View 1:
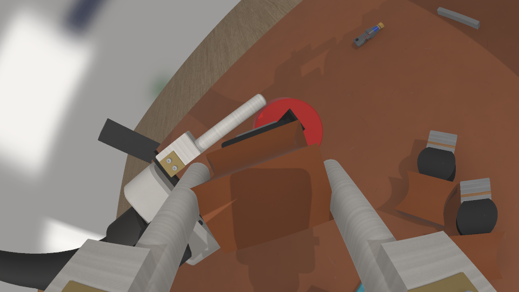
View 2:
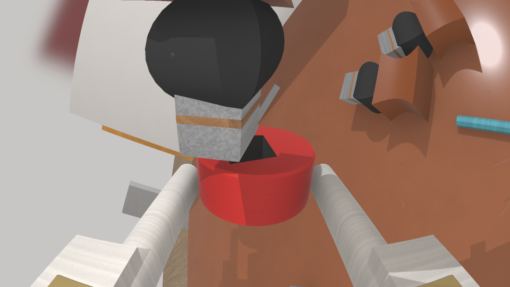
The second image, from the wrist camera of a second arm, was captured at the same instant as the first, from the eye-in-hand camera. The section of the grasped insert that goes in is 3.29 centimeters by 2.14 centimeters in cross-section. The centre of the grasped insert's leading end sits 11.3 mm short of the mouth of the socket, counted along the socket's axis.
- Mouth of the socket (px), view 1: [285, 131]
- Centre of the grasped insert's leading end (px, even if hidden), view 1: [261, 139]
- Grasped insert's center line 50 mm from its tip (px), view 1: [262, 164]
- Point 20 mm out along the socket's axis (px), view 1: [290, 136]
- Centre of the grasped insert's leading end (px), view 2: [224, 140]
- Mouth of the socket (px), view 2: [248, 146]
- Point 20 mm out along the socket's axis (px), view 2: [248, 107]
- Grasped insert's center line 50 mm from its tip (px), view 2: [226, 8]
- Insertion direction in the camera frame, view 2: [-0.03, 0.92, 0.40]
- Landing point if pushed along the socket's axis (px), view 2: [224, 165]
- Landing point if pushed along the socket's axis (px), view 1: [259, 137]
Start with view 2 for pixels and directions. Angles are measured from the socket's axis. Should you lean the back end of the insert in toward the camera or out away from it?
away
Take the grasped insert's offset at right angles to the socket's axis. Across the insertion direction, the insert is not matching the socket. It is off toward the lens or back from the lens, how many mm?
Toward the lens, 20 mm.
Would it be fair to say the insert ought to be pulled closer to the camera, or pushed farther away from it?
pushed
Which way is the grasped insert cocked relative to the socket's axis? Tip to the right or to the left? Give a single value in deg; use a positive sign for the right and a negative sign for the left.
-1
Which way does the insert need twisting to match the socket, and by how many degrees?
Counterclockwise, 27°
